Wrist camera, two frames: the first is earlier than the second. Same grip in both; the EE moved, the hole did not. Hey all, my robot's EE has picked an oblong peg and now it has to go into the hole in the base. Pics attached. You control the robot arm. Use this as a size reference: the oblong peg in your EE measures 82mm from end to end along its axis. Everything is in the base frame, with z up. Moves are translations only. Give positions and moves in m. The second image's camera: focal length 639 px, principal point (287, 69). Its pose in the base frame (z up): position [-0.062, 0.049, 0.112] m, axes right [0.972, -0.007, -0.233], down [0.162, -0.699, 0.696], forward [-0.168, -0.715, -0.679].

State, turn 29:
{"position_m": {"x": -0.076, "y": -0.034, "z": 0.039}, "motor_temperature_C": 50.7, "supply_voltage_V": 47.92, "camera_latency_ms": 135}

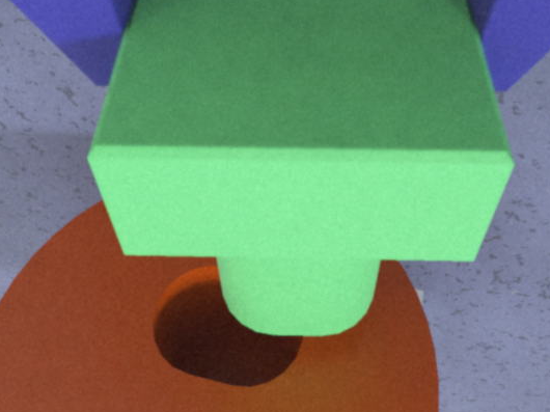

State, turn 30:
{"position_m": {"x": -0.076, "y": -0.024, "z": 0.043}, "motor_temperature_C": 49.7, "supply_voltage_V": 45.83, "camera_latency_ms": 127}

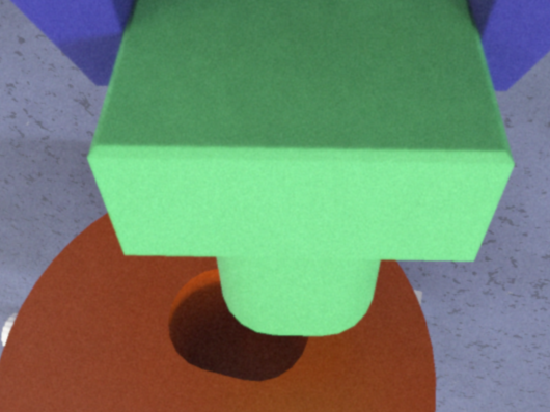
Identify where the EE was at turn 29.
{"x": -0.076, "y": -0.034, "z": 0.039}

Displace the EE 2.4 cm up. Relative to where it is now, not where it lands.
{"x": 0.000, "y": 0.000, "z": 0.024}
